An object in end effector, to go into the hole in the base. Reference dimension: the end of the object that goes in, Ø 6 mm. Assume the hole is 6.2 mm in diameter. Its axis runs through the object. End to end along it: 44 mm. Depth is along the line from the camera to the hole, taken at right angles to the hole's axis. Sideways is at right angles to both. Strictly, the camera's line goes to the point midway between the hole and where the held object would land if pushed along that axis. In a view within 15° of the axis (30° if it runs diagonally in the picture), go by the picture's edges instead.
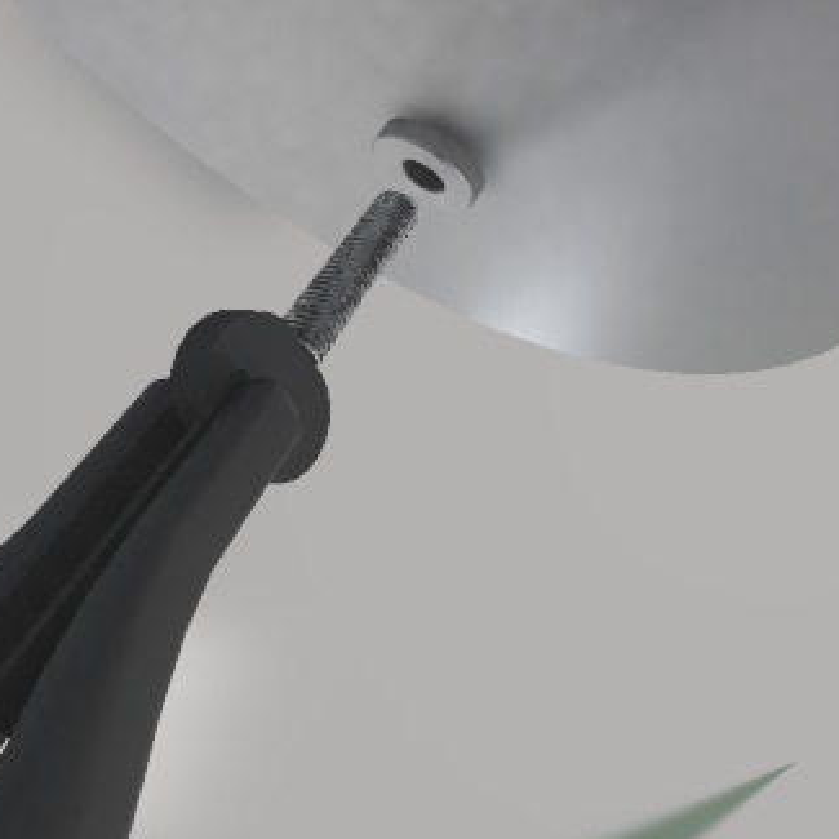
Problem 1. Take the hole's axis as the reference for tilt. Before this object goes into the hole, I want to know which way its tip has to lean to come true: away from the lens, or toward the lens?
Toward the lens
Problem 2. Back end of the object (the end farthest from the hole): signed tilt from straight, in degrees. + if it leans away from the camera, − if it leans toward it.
-22°
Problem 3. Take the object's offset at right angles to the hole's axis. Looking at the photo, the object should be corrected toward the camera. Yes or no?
Yes
